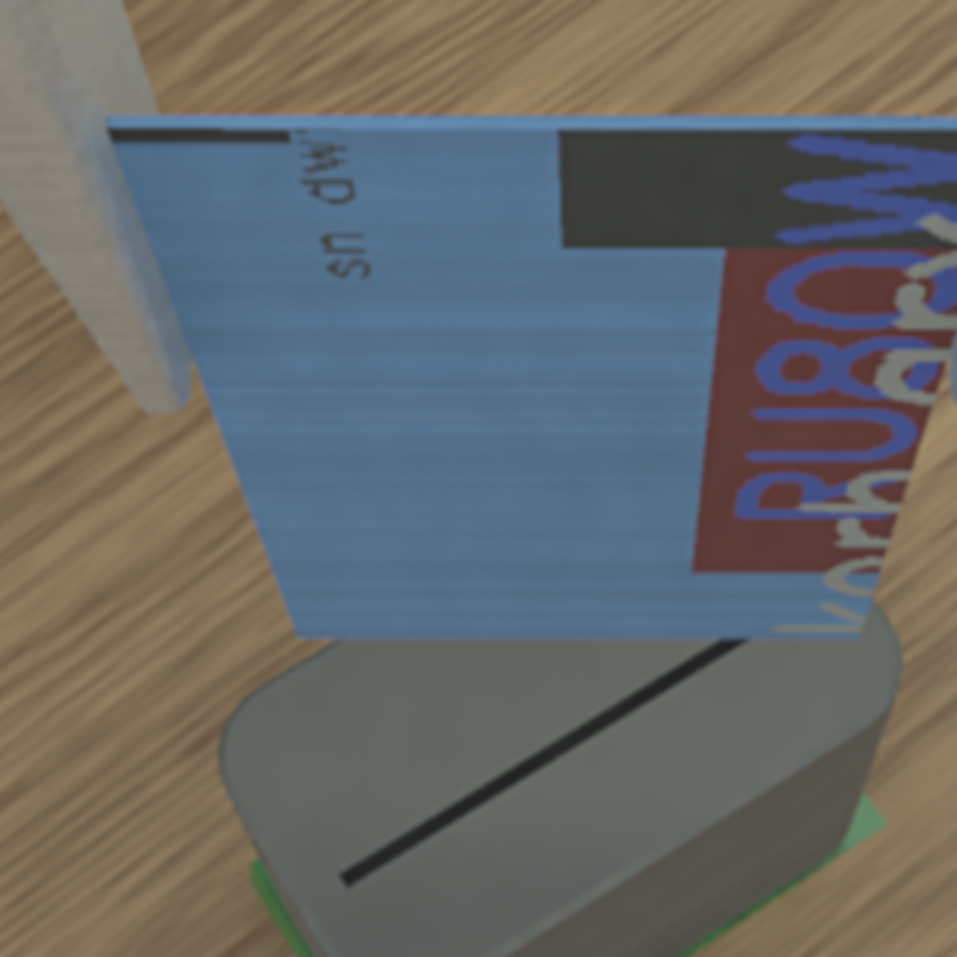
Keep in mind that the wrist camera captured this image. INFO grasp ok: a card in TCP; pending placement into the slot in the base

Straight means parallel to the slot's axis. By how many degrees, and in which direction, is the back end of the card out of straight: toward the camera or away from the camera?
2°, toward the camera
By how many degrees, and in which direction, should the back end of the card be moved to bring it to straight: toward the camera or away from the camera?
2°, away from the camera
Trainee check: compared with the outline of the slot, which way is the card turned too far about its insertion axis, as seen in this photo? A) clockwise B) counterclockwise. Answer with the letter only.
A
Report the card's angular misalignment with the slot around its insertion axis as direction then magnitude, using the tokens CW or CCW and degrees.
CW 33
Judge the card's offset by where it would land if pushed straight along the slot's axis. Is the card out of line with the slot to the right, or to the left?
right
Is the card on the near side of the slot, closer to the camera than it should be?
Yes
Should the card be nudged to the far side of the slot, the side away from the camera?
Yes
